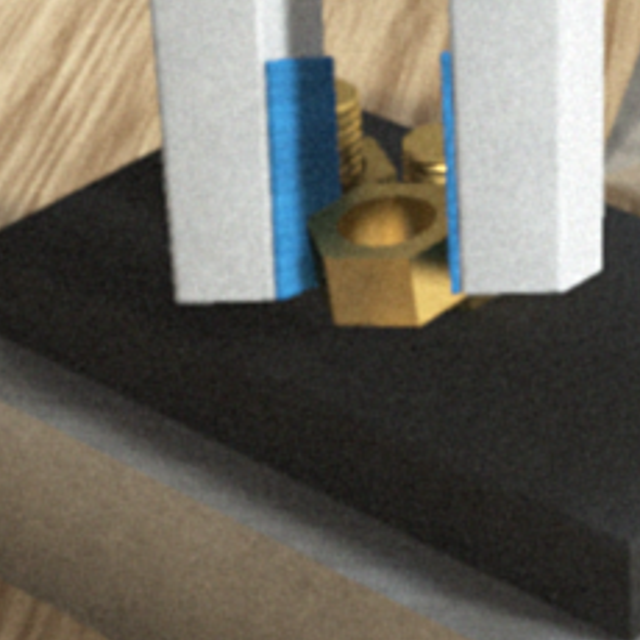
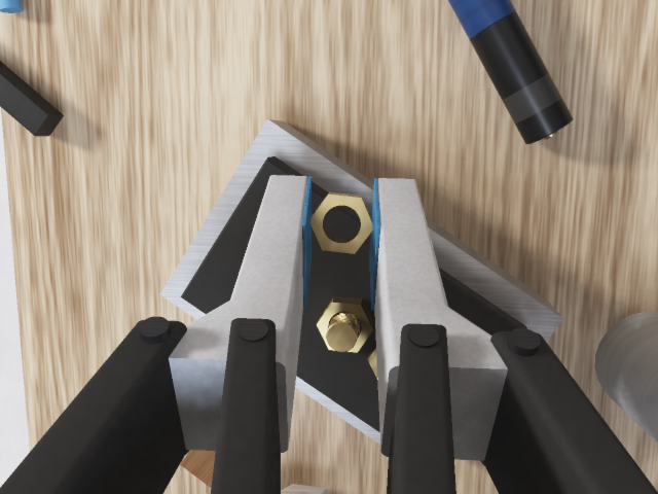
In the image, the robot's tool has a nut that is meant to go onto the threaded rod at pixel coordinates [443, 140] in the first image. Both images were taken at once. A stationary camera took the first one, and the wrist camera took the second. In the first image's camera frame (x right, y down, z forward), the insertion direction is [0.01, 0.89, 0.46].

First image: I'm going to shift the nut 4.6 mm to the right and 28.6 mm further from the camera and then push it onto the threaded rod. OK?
Not yet. Tilt the nut's back end 6 deg to the right, pivoting on its leading end. Then make that move, and guide it straight on.
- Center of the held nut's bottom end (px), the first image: (397, 288)
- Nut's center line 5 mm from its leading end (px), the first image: (389, 238)
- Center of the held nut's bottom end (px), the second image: (341, 220)
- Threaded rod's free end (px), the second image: (341, 337)
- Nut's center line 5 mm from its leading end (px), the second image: (341, 223)
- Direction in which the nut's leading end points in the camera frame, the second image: [0.02, -0.16, 0.99]
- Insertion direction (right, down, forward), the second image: [0.13, -0.17, 0.98]
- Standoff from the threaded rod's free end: 0.9 mm
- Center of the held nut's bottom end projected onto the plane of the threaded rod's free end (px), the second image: (342, 220)
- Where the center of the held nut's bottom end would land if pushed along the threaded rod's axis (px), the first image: (397, 297)
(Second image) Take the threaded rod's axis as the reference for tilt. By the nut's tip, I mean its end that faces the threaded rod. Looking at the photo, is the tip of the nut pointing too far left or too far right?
It's pointing too far left.
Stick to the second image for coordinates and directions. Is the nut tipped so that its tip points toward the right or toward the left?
Its tip points toward the left.
